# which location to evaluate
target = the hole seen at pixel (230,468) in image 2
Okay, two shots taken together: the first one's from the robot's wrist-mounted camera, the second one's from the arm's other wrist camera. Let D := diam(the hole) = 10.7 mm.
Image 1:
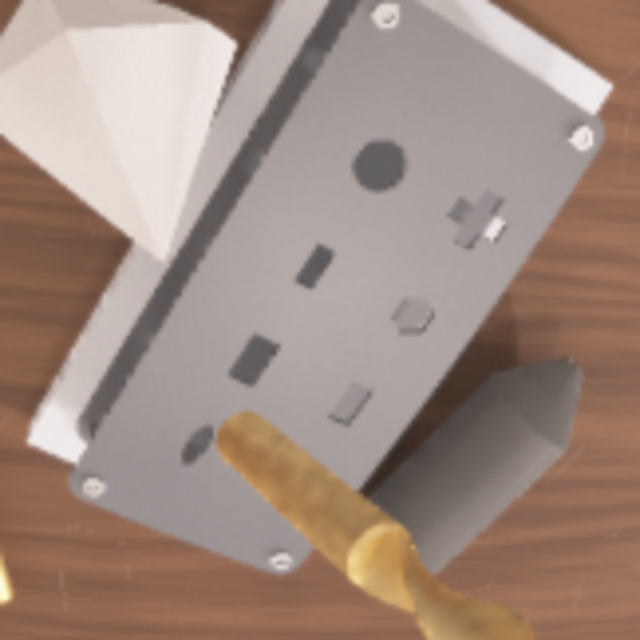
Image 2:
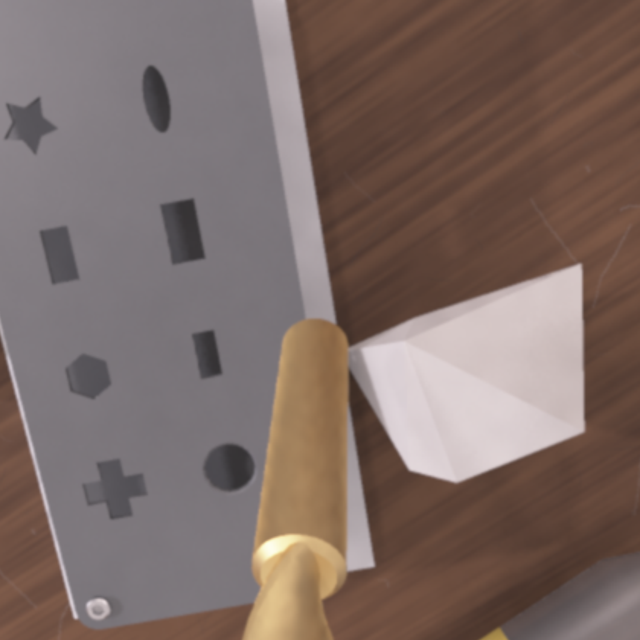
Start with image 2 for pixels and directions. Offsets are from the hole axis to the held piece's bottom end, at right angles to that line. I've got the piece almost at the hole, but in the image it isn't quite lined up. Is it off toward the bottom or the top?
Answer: top

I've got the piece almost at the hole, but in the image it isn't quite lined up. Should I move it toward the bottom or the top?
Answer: bottom

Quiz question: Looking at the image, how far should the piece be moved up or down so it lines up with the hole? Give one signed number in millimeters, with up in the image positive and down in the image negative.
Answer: -37 mm

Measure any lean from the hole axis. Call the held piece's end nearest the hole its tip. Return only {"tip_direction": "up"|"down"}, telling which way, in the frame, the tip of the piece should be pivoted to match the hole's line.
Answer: {"tip_direction": "down"}

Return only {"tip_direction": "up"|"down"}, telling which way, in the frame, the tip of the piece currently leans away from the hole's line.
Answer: {"tip_direction": "up"}

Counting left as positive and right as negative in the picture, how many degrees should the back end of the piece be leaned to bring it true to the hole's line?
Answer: -7°

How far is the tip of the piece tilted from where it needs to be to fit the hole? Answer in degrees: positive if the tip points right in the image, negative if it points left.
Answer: +7°

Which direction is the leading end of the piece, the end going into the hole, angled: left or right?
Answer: right

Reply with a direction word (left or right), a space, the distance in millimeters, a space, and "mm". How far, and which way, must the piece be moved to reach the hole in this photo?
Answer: left 12 mm
